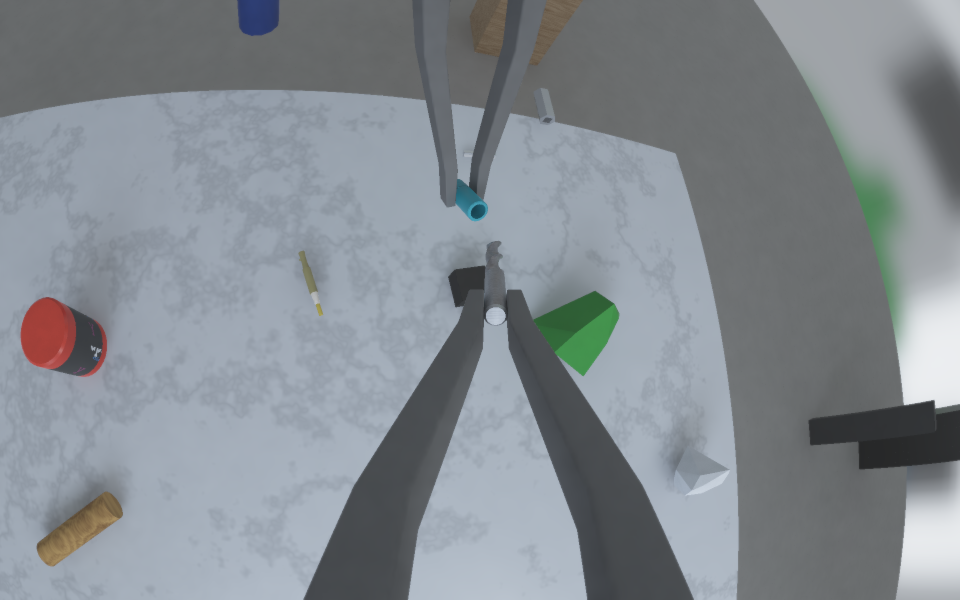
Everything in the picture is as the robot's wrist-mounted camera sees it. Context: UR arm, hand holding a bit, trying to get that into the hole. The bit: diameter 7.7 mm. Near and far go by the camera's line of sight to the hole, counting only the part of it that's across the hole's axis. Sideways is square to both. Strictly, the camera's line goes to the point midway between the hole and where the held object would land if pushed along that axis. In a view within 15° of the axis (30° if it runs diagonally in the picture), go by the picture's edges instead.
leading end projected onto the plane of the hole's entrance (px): x=473, y=222
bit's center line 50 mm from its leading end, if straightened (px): x=550, y=309
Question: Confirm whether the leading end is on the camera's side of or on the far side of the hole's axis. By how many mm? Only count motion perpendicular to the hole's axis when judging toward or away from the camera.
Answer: far side, 2.9 mm
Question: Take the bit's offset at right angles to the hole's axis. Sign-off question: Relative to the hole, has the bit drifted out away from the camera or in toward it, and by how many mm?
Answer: Out away from the camera, 2.9 mm
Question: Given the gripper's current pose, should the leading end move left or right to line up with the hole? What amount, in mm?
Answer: right, 5.4 mm
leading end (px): x=493, y=244
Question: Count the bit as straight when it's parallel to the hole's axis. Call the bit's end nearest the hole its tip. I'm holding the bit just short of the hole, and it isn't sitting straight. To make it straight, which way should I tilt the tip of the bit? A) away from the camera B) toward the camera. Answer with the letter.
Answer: B
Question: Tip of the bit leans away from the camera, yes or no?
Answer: Yes
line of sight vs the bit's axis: 17°
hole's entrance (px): x=478, y=211
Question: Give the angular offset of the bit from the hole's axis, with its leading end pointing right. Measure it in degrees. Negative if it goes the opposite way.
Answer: 10
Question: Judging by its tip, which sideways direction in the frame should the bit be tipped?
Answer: Left
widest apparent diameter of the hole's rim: 16 px
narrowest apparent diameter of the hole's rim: 13 px
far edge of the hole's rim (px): x=482, y=216
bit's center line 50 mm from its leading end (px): x=494, y=285
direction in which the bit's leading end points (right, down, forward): [0.03, -0.42, 0.91]
